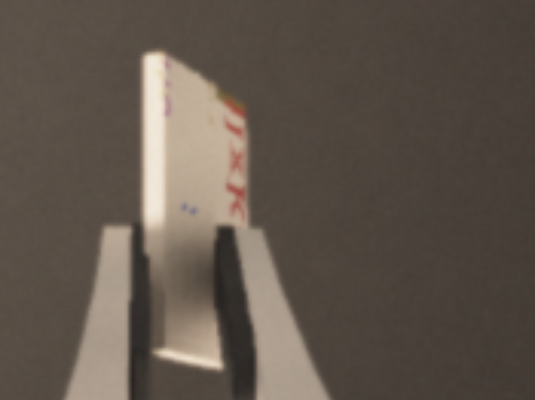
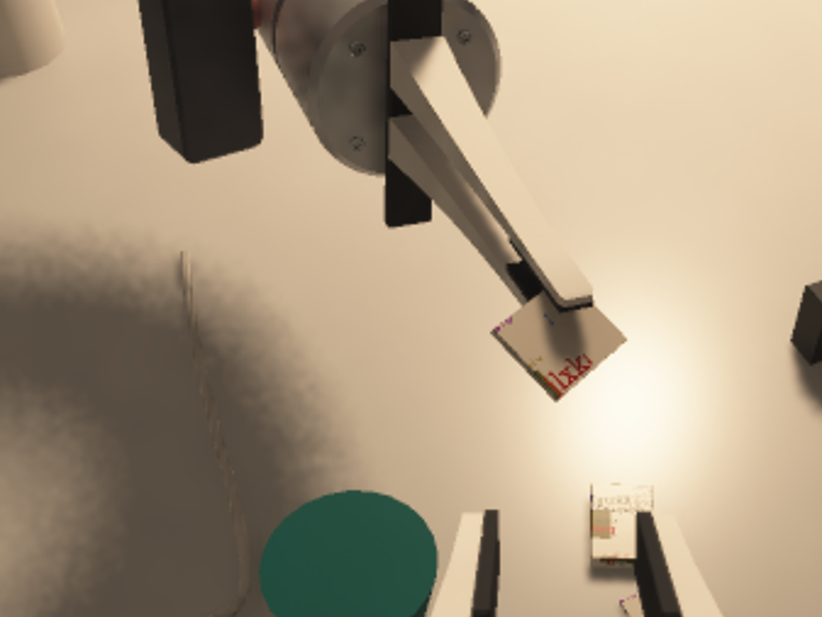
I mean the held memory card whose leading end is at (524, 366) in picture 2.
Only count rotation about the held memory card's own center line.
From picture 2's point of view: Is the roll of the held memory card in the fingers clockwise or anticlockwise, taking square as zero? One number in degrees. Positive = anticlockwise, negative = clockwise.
-25.2
